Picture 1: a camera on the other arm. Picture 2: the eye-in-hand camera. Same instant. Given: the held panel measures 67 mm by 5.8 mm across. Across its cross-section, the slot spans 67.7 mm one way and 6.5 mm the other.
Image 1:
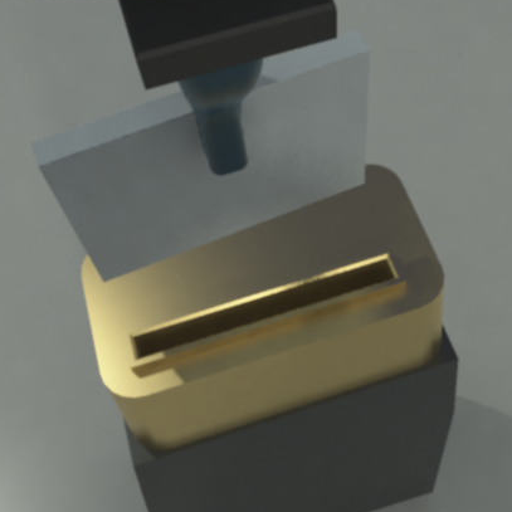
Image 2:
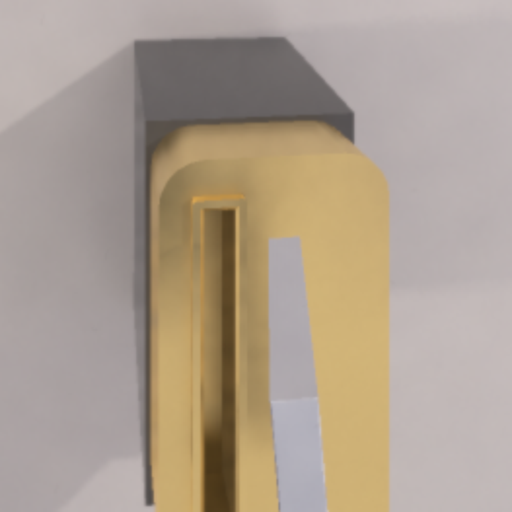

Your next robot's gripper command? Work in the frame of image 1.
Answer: Tilt the held panel's back end 10° farther from the camera, pivoting on its leading end. Twist it 5° clockwise, as seen from its back end. Shift the held panel 2.8 mm right and 11.6 mm closer to the camera. Then guide it straight in.

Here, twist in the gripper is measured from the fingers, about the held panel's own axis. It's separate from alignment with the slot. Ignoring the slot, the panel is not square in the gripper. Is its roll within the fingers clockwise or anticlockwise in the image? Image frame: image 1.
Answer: Anticlockwise

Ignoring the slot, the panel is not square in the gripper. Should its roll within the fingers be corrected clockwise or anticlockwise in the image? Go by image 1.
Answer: Clockwise
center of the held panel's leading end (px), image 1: (233, 221)
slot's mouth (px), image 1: (265, 305)
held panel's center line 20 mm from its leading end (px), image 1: (224, 182)
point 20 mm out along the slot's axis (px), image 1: (255, 262)
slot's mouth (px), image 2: (220, 375)
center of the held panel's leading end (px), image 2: (298, 419)
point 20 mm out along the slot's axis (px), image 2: (233, 430)
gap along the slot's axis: 22.0 mm
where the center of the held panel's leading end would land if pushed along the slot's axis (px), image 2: (276, 360)
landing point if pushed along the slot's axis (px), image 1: (245, 271)
